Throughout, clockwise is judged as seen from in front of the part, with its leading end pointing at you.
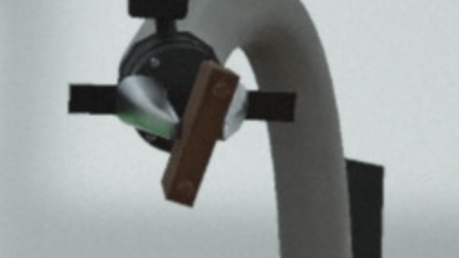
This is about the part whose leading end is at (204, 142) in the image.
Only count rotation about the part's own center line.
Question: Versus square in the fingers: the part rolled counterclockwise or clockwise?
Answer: Clockwise
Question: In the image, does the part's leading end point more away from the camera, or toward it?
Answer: Toward
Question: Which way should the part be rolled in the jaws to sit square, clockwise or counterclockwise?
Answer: Counterclockwise
